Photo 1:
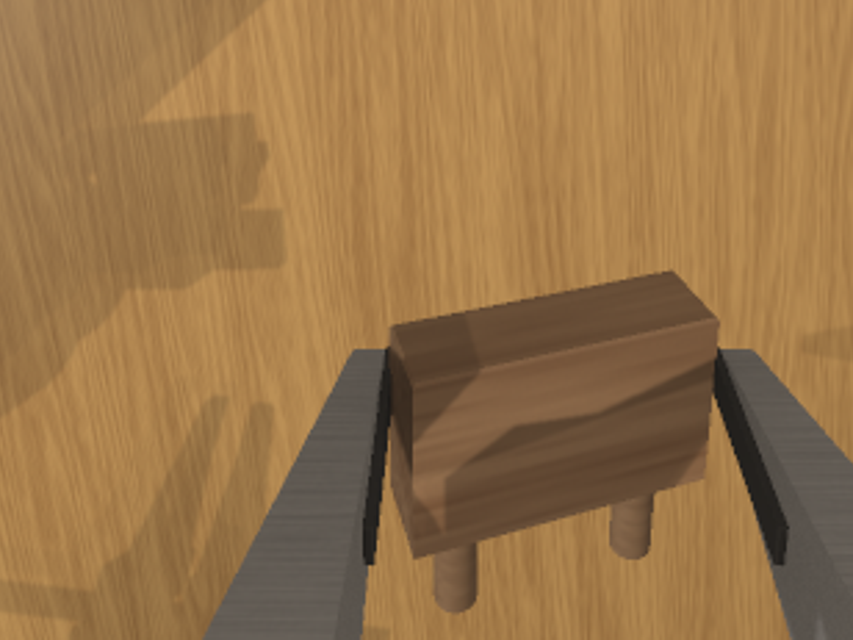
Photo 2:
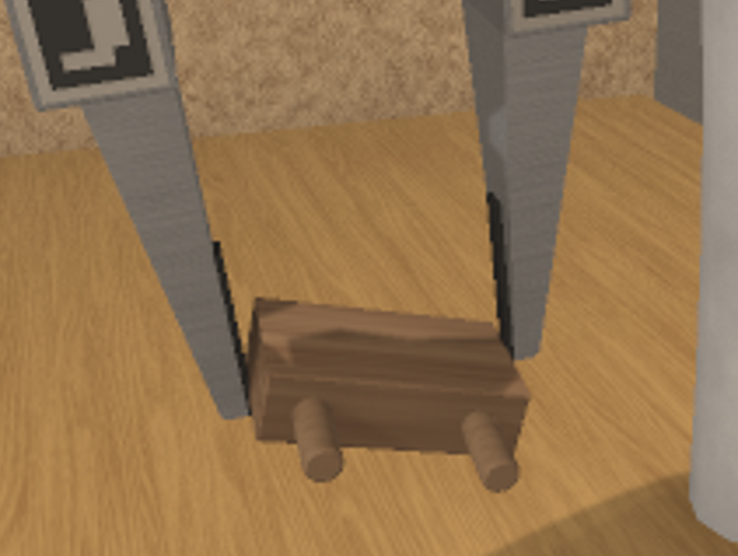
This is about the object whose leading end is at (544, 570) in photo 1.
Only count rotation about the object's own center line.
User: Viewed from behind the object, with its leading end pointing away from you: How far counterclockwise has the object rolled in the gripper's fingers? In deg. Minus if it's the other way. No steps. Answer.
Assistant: 18
